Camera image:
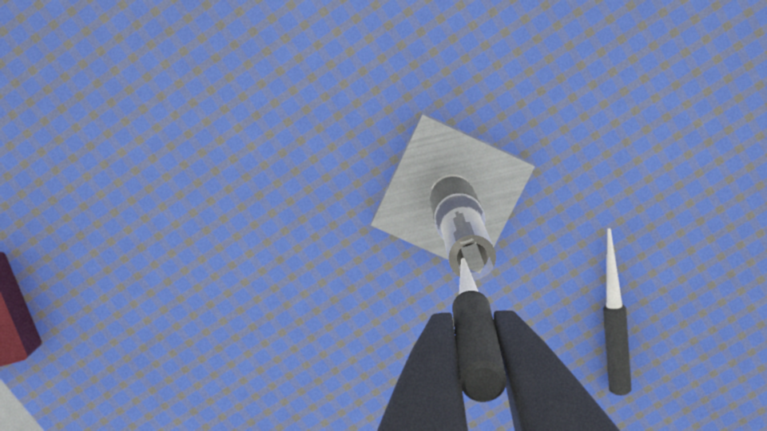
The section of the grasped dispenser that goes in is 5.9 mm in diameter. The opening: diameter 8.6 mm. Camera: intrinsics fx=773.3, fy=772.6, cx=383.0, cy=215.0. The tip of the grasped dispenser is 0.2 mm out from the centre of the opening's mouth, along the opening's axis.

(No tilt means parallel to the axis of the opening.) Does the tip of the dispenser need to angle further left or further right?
Further left
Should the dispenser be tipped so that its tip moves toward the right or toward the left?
Its tip should move toward the left.
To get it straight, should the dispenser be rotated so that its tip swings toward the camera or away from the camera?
Away from the camera
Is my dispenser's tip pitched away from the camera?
No.
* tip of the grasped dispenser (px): [463, 260]
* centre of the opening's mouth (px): [472, 257]
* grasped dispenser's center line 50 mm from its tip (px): [476, 339]
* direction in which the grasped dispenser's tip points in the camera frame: [0.04, -0.29, 0.96]
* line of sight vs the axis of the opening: 18°
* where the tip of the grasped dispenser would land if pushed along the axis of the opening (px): [463, 260]
